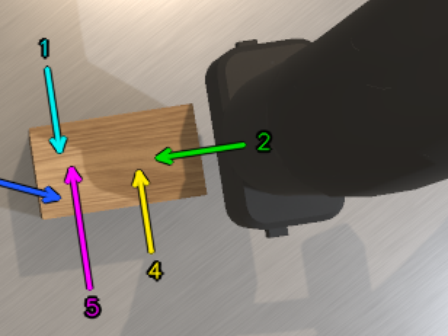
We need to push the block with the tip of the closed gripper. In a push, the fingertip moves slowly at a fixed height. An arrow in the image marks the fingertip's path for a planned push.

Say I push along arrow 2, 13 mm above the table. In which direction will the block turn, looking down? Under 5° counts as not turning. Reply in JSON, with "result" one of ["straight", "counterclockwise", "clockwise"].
{"result": "straight"}
